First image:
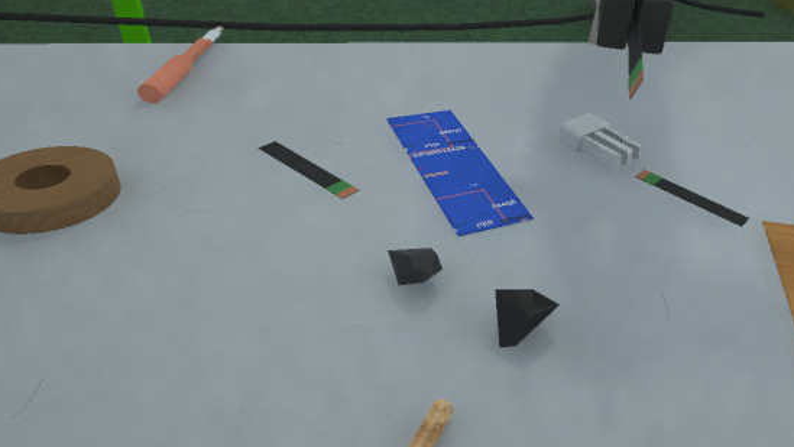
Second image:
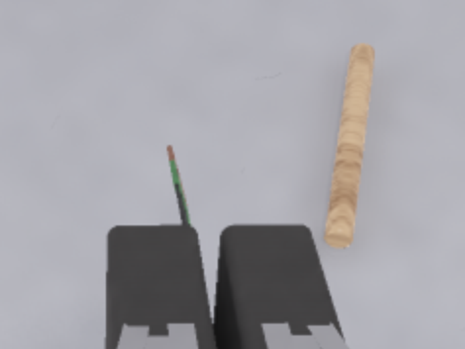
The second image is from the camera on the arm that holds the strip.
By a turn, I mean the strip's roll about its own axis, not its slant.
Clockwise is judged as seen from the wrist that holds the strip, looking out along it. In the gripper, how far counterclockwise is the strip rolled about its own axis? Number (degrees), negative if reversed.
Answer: 16
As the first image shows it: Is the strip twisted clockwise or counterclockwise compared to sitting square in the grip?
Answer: clockwise
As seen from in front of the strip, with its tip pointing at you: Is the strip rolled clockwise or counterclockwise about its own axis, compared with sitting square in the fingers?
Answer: clockwise
